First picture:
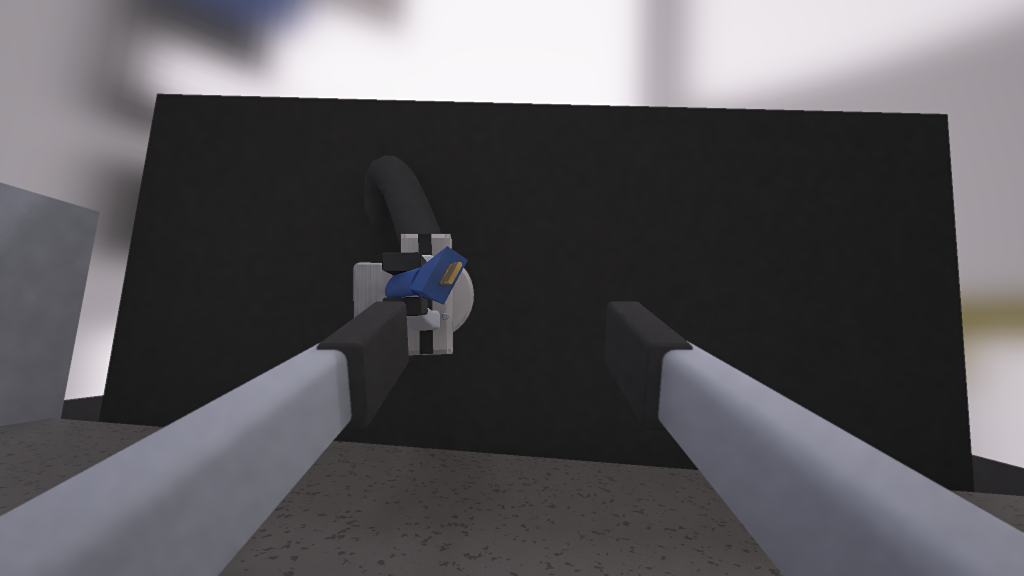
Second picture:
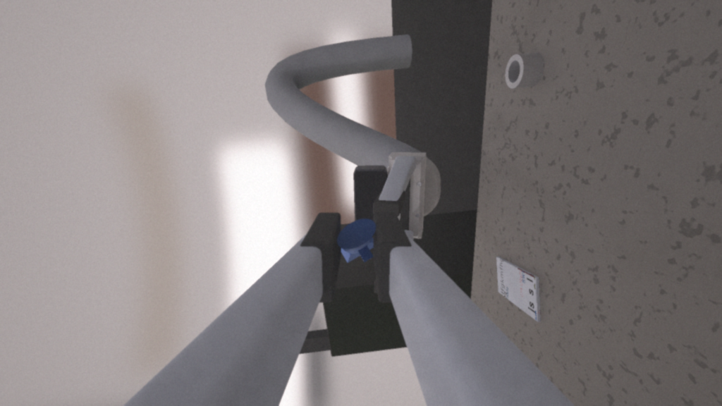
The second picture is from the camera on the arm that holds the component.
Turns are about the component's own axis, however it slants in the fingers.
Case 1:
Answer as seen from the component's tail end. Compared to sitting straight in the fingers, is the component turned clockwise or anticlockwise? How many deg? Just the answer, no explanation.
Anticlockwise, 31°

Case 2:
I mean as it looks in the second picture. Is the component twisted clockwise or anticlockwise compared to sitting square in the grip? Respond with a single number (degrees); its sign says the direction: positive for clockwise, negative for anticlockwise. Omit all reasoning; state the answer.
-31

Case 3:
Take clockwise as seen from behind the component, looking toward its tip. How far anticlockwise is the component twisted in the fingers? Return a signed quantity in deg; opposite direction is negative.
31
